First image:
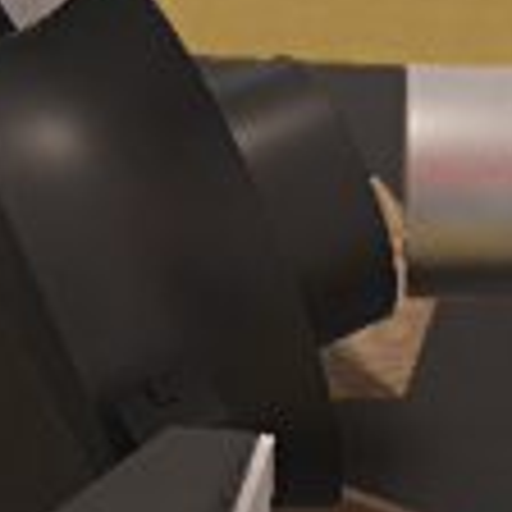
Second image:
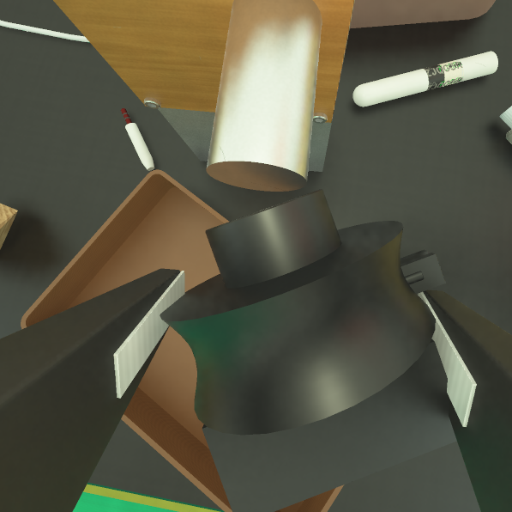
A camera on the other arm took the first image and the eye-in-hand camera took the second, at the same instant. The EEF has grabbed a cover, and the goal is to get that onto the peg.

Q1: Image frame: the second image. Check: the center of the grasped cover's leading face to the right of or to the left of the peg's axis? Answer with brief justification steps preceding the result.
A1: Leading end at [264, 209], peg at [257, 178]
Gap along the axis ≈ 7.6 mm
Pushed straight on, it lands at [268, 178]
Its miss has a component of 11.0 px right
Scale that way ≈ 4.14 px/mm
Offset = 11.0 / 4.14 = 2.7 mm
=> right
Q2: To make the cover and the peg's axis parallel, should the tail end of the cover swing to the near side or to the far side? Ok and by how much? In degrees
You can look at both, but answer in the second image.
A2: near side, 11 degrees
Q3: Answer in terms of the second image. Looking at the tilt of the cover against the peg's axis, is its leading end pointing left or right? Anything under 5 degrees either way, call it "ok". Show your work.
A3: Leading end at [264, 209]
50 mm back along its center line: [335, 404]
If it were straight, that would be at [236, 444]
The difference has a component of 98.9 px right
At about 4.43 px/mm, that's 98.9 / 4.43 = 22.3 mm
Its tail end leans asin(22.3 / 50) = 26° that way, so its leading end points left
=> left
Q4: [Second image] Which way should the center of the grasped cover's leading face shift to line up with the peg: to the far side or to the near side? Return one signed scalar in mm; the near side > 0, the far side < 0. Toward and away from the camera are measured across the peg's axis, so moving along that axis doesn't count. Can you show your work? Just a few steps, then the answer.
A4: The second image: leading end at [264, 209], peg at [257, 178]
The first image: leading end at [332, 186], peg at [406, 181]
Let g be the gap along the axis, d the offset away from the second image's camera, and s the offset to the right in the second image
s ≈ 2.7 mm
In the second image it looks 7.0 mm out along the axis: 0.96 g + 0.27 d = 7.0
In the first image it looks 0.6 mm across the axis (down is positive): 0.83 d + 0.55 s = 0.6
Solving: g = 7.6 mm, d = -1.1 mm
=> -1.1
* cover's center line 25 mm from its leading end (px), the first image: [100, 283]
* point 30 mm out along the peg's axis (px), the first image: [114, 178]
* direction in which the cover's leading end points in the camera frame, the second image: [-0.34, -0.94, -0.02]
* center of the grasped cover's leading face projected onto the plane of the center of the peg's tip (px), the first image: [406, 187]
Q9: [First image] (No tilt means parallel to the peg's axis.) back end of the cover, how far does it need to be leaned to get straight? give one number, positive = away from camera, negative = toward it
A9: +18°
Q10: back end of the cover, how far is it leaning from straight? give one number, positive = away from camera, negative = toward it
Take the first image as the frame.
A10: -18°
